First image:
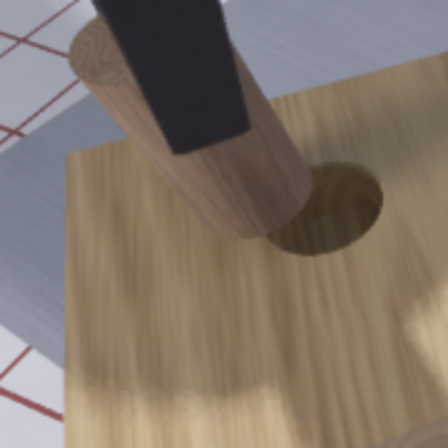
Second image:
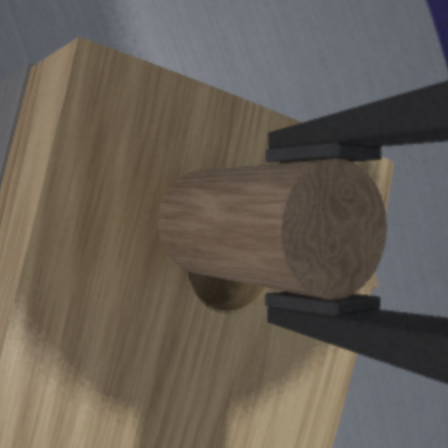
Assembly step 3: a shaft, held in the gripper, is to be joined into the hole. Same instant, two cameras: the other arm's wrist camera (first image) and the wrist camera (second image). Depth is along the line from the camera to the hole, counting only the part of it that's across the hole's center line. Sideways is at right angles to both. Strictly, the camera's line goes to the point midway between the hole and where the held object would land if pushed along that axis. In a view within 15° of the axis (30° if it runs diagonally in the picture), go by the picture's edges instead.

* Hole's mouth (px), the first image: (325, 206)
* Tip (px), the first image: (256, 194)
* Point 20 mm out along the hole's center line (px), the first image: (295, 149)
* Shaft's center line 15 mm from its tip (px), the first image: (226, 152)
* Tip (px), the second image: (204, 222)
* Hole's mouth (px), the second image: (233, 260)
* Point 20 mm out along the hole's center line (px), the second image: (283, 266)
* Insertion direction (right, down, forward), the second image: [-0.31, -0.01, 0.95]
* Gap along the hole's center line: 3 mm
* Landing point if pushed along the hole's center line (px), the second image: (197, 221)
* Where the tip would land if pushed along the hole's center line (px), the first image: (261, 203)
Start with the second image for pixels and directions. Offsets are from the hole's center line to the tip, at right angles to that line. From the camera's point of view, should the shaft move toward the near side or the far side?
Toward the far side.
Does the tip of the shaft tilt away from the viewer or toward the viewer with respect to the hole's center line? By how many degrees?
Away, 3 degrees
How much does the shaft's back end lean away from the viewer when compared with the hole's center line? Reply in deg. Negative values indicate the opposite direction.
-3
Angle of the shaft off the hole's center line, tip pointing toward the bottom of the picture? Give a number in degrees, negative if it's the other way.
0
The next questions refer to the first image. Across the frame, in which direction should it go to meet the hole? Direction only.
right
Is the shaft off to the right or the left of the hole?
It's off to the left.
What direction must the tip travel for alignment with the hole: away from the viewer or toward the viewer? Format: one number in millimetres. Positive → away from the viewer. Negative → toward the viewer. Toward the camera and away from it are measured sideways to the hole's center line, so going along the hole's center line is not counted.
-9
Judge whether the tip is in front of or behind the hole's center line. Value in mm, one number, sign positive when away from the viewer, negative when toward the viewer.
9
